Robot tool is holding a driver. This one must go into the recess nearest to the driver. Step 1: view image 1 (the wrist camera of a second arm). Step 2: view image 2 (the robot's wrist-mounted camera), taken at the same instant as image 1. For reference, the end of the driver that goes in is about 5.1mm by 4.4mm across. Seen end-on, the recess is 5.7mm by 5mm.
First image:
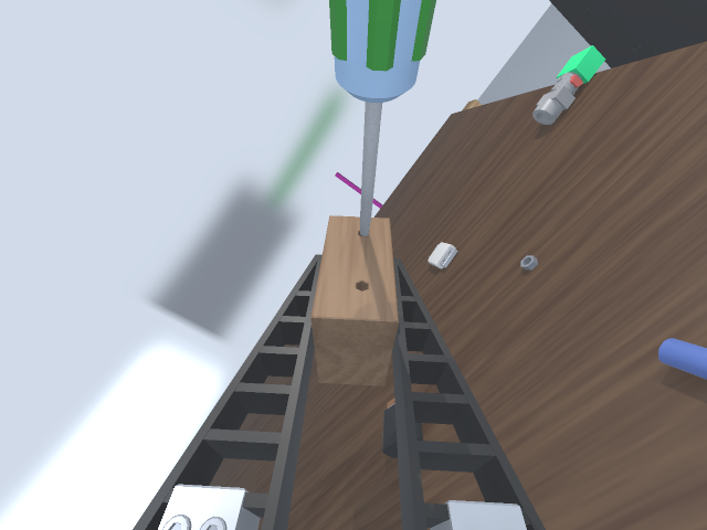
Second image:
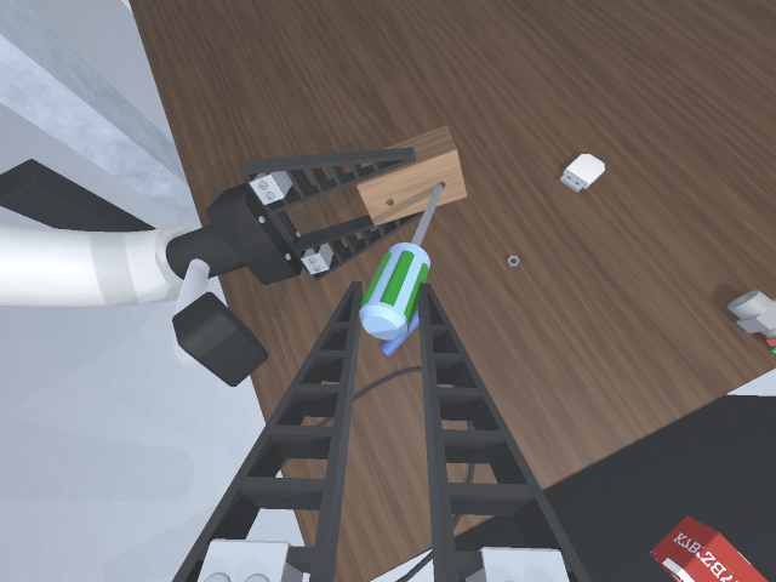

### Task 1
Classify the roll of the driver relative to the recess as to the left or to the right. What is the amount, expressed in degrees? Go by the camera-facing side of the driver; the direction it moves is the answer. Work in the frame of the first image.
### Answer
Can't tell exactly from this view: somewhere between 20 degrees left and 15 degrees right. I'd look again from closer, or from another side.
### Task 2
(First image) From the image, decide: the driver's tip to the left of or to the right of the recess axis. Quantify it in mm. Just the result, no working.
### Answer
Right, 0.4 mm
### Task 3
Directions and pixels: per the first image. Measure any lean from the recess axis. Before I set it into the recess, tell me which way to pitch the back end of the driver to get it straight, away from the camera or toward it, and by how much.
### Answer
Away from the camera by 18°
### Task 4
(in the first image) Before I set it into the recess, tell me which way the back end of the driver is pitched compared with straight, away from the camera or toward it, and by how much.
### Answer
Toward the camera by 18°
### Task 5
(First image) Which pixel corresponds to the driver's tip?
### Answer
(364, 232)
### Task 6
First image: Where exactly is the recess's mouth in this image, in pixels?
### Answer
(363, 233)
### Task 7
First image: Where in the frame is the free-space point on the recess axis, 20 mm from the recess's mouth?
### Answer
(365, 197)
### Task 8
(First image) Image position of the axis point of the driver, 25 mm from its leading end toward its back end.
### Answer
(367, 197)
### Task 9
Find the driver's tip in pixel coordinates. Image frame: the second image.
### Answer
(439, 187)
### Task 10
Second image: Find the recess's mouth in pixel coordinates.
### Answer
(441, 185)
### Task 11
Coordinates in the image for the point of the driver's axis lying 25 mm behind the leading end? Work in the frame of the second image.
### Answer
(430, 208)
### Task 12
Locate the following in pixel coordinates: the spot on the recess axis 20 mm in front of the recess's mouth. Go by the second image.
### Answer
(444, 199)
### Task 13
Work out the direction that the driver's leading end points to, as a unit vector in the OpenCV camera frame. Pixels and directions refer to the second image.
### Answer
[0.31, -0.71, 0.63]
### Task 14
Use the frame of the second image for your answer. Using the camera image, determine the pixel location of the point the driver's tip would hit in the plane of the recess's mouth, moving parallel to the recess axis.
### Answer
(439, 186)
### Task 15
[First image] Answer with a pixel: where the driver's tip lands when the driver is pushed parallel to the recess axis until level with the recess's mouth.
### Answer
(364, 234)
